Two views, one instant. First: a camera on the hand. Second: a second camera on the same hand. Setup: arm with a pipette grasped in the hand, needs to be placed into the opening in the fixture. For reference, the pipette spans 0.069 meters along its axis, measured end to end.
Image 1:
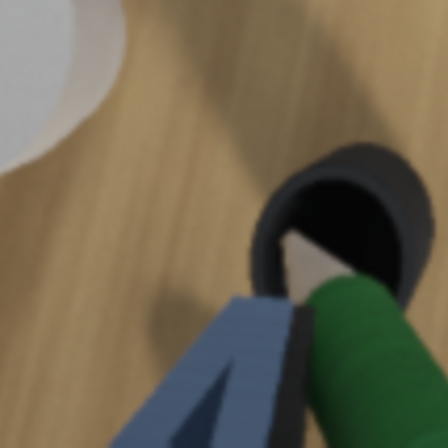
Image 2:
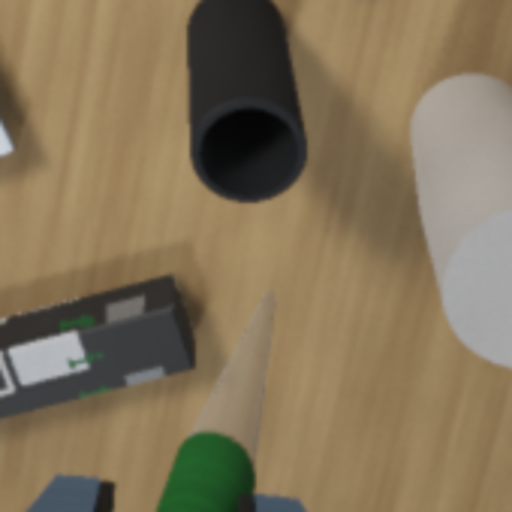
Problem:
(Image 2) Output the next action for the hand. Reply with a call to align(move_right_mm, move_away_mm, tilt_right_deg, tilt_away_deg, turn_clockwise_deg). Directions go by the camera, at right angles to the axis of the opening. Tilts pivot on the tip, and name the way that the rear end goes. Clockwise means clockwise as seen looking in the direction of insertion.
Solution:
align(-0.8, -4.4, 15, 8, 0)
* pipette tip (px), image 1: (291, 242)
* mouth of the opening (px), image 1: (332, 260)
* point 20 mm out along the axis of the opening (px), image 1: (310, 285)
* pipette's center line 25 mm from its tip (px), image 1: (332, 315)
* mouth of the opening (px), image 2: (248, 152)
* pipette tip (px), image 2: (270, 296)
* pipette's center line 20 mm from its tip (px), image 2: (239, 395)
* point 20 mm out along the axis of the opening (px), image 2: (258, 237)
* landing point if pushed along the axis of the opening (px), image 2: (256, 175)
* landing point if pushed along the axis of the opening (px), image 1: (322, 215)
